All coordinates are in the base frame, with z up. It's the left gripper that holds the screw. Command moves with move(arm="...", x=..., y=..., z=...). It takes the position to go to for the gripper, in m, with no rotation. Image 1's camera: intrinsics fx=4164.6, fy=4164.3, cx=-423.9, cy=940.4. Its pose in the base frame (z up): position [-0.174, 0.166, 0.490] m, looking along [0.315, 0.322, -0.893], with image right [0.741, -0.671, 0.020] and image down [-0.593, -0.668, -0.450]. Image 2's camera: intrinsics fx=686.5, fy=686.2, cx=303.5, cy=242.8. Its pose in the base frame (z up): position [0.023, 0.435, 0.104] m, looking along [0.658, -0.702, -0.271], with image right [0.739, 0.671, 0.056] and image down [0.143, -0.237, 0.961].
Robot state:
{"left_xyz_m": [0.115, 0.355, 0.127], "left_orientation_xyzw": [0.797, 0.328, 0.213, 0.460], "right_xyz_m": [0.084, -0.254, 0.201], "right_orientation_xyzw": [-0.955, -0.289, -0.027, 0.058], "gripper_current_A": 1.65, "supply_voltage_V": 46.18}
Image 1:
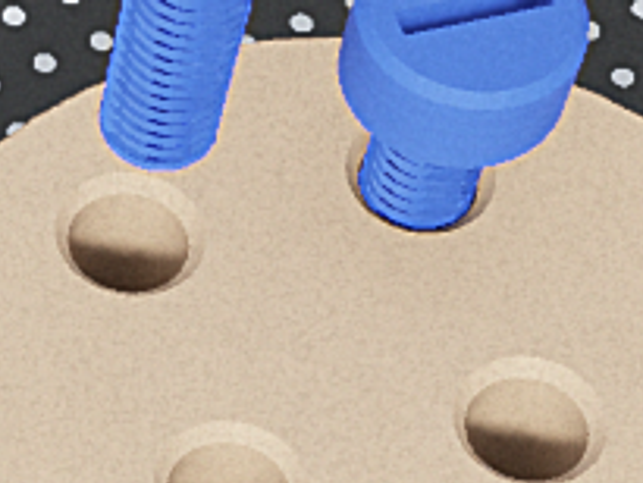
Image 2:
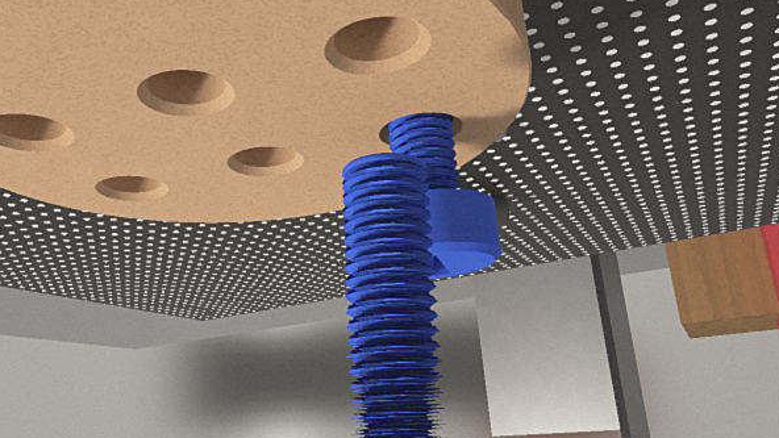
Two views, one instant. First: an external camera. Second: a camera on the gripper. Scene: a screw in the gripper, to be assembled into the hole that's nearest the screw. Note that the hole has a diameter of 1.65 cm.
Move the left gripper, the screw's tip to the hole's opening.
move(arm="left", x=0.116, y=0.356, z=0.102)
